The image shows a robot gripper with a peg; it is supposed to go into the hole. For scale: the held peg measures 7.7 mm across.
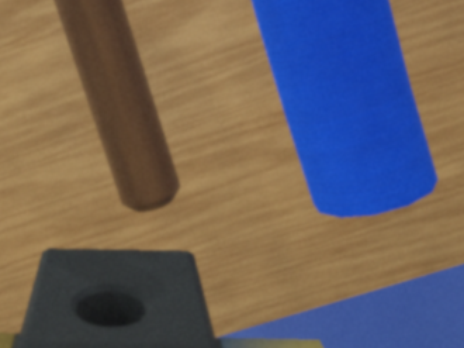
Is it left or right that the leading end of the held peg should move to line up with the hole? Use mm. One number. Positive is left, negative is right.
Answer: 5.3

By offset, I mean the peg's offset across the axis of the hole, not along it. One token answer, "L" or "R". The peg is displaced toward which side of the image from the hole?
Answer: R

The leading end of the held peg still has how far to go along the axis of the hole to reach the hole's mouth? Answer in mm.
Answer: 14.2 mm

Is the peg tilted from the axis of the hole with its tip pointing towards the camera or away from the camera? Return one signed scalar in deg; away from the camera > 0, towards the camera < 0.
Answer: -3.6

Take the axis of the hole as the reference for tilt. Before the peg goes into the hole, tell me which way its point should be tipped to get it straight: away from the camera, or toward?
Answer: Away

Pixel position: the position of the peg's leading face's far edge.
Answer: (153, 197)

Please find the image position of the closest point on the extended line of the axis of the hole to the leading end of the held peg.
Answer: (111, 202)

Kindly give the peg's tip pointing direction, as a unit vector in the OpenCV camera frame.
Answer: [0.31, 0.94, 0.15]

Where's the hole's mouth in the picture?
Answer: (110, 304)

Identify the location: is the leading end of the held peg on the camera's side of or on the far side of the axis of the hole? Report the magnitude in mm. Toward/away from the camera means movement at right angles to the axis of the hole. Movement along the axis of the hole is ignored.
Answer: 0.1 mm to the camera's side

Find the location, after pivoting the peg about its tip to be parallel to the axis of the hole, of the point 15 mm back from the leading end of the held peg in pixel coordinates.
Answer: (156, 85)

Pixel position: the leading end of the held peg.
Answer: (153, 203)

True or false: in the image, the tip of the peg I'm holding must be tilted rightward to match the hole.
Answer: False

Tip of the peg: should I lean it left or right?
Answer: Left.

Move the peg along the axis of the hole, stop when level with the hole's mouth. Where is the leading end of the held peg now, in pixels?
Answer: (151, 305)

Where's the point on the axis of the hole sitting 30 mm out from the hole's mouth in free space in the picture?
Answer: (112, 77)

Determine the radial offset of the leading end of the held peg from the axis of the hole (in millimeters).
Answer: 5.3
